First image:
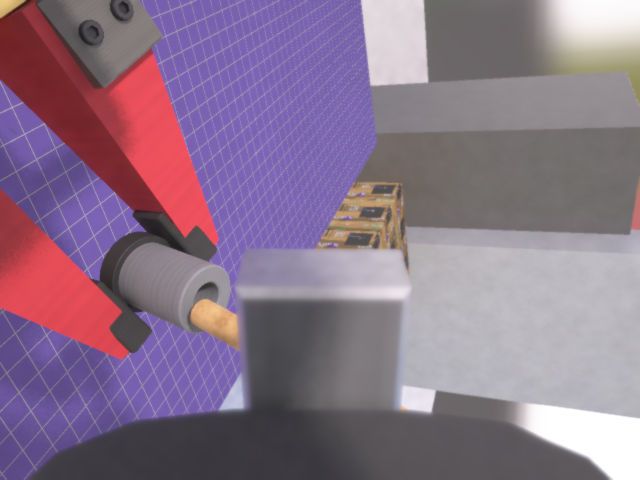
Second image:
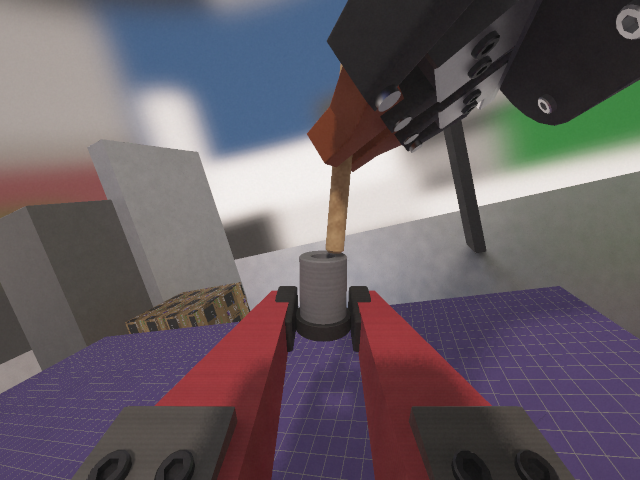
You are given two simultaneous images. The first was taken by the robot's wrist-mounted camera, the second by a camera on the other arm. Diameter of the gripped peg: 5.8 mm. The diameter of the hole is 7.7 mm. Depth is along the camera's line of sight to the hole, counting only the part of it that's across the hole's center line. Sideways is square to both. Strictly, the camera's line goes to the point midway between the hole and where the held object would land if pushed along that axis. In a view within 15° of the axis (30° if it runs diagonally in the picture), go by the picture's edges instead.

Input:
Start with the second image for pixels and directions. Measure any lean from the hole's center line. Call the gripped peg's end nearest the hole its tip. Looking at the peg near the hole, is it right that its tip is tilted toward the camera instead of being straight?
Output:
Yes
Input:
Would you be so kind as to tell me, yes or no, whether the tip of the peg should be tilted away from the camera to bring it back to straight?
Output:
Yes
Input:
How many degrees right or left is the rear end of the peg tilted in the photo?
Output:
4° right.
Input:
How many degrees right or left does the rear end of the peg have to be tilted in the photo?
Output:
4° left.
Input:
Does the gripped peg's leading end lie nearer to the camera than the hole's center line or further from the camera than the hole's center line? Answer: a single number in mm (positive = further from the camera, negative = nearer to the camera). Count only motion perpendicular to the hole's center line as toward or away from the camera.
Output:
-2
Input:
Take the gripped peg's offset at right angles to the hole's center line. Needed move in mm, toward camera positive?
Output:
-2 mm
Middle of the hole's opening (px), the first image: (207, 299)
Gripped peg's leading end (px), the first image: (198, 310)
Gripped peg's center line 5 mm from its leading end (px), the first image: (215, 320)
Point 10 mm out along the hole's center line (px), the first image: (242, 314)
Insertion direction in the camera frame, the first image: [-0.83, -0.25, 0.50]
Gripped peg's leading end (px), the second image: (334, 252)
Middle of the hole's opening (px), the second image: (323, 255)
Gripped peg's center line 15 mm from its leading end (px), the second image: (338, 203)
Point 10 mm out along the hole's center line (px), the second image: (323, 224)
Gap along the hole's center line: 1 mm
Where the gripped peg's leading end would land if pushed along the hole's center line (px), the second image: (334, 256)
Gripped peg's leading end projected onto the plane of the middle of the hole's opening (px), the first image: (193, 308)
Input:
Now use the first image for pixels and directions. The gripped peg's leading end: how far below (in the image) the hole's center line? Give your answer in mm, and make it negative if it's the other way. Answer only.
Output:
3
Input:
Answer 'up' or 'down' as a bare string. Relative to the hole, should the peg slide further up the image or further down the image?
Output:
up
